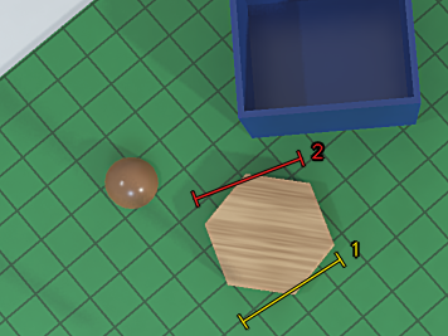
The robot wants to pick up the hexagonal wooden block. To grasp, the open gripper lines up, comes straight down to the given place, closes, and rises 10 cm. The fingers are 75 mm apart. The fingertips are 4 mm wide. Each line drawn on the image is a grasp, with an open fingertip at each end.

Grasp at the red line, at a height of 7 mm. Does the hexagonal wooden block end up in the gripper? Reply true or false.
false
